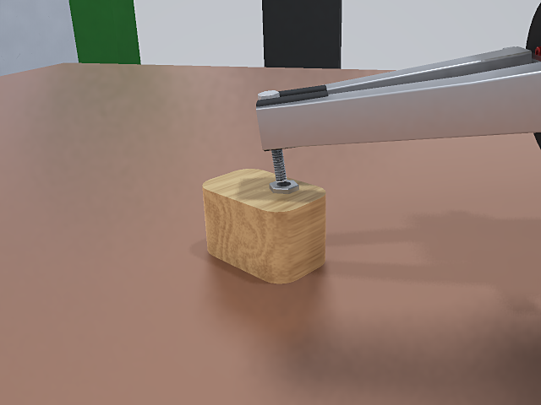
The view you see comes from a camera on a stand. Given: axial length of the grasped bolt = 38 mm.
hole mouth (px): x=283, y=183
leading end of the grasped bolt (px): x=281, y=180
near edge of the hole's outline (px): x=284, y=186
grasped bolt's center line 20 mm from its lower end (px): x=274, y=135
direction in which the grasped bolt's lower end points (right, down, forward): [0.15, 0.92, 0.37]
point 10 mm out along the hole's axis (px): x=283, y=161
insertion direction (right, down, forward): [0.03, 0.93, 0.38]
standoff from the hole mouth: 1.3 mm
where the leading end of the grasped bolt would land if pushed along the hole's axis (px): x=281, y=183
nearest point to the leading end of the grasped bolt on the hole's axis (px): x=283, y=181

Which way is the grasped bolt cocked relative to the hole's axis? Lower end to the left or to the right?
right

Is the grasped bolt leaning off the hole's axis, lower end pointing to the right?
yes

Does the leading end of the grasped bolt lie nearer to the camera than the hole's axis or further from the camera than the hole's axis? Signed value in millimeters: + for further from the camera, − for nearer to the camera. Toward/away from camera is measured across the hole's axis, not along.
0.8
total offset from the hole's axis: 1.3 mm
